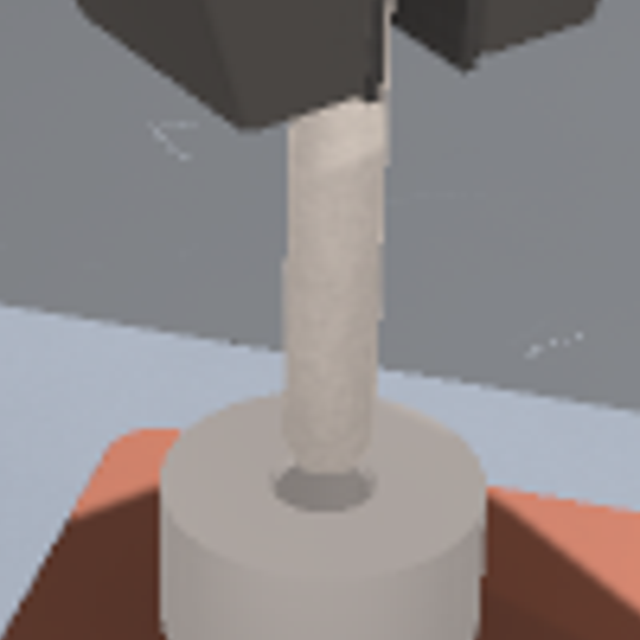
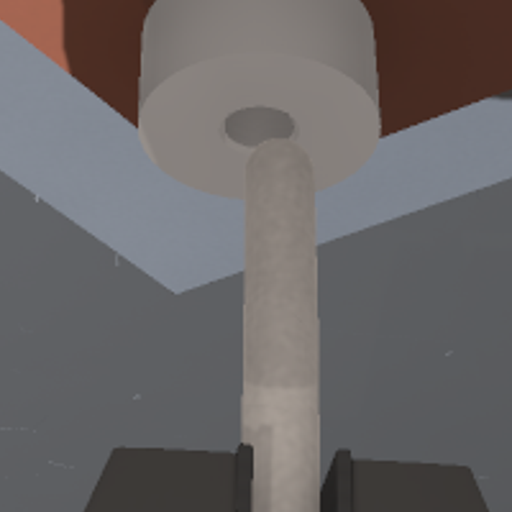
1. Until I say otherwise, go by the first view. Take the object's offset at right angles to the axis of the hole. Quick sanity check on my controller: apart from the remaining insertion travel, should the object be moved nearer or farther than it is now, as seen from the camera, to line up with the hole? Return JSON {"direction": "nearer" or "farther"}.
{"direction": "farther"}
